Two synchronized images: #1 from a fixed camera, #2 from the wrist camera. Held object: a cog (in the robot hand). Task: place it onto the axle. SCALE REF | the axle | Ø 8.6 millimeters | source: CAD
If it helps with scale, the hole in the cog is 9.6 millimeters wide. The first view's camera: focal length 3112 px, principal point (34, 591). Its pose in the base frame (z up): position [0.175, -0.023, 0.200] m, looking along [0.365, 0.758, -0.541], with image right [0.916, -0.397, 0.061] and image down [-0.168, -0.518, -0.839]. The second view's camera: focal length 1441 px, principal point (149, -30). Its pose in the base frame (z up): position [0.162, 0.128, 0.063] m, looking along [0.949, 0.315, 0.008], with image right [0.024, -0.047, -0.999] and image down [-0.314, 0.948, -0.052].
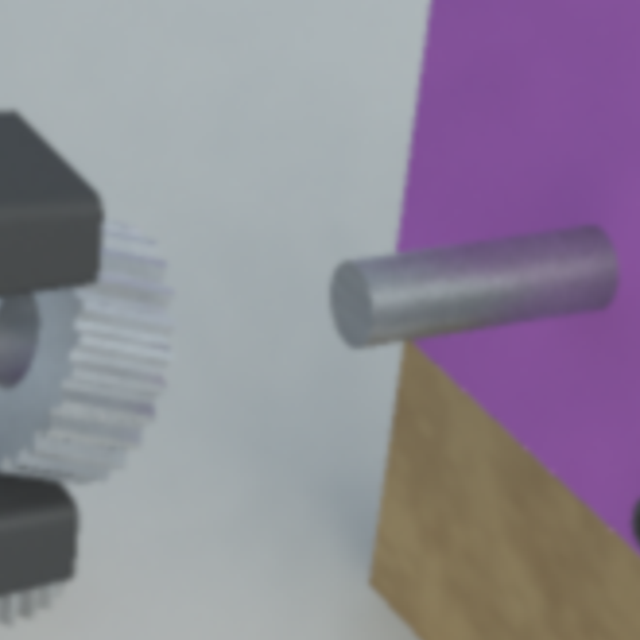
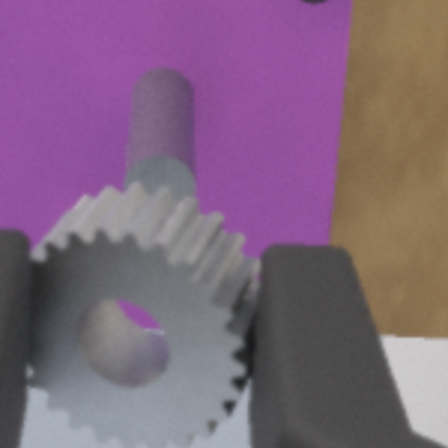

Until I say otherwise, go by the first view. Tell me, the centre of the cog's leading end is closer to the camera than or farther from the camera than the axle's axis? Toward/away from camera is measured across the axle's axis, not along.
closer
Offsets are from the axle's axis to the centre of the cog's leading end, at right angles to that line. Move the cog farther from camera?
Yes
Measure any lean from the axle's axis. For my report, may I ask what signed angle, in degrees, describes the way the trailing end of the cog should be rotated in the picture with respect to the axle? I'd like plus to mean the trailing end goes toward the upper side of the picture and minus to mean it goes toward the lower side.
-17°
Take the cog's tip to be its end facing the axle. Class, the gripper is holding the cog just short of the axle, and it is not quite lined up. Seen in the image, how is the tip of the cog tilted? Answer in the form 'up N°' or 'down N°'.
down 17°
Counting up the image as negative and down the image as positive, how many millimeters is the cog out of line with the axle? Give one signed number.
+1.1 mm
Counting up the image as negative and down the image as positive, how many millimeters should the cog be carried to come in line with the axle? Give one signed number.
-1.1 mm
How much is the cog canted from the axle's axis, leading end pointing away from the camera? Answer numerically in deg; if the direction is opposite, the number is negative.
+8
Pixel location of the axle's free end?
(351, 304)
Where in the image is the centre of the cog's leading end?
(103, 354)
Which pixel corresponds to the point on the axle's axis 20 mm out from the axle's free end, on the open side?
(164, 333)
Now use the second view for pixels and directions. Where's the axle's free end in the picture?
(159, 188)
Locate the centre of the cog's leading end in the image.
(156, 292)
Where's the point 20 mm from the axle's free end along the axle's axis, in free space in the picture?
(156, 273)
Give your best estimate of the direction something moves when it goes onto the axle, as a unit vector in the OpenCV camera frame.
[0.02, -0.31, 0.95]
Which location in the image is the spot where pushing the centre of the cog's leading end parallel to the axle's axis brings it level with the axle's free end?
(160, 172)
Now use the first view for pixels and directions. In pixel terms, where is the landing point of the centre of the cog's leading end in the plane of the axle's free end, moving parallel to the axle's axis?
(361, 314)
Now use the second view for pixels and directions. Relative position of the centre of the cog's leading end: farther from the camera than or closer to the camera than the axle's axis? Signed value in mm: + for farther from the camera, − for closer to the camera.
-2.1
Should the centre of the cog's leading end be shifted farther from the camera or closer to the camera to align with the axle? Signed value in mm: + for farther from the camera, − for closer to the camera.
+2.1
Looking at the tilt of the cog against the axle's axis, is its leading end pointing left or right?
right
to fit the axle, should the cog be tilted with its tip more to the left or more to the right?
left
